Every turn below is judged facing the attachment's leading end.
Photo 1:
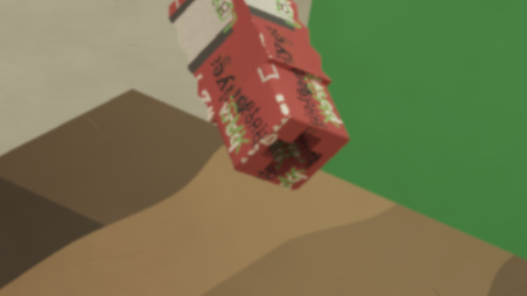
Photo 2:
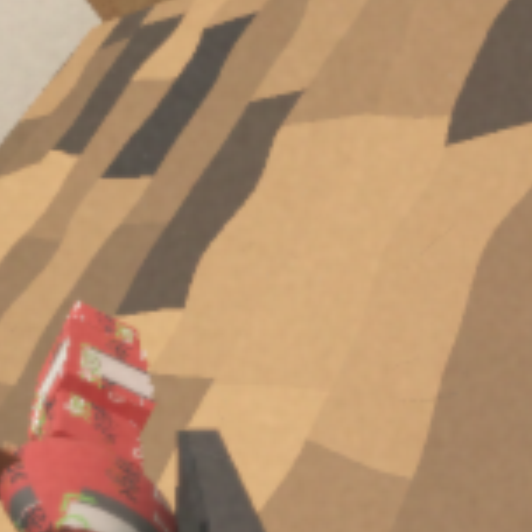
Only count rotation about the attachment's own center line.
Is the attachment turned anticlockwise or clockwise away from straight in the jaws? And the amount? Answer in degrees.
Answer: 26.4° anticlockwise

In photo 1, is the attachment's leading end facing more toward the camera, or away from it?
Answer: toward

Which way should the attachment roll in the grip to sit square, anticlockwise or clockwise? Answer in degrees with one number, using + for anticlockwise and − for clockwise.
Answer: -26.4
